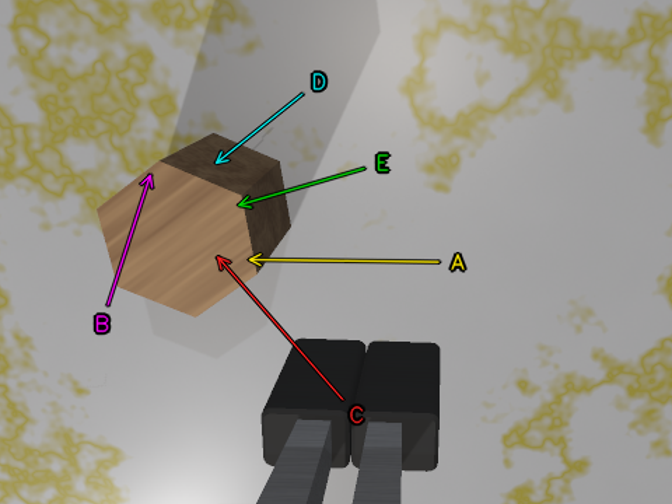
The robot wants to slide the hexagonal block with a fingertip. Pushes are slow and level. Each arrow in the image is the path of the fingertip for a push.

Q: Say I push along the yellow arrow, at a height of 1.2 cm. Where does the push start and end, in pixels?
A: From [438, 262] to [249, 259]

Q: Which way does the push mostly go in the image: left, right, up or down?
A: left

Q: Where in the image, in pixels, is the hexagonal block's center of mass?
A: [205, 218]

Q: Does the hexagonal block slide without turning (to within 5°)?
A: No.
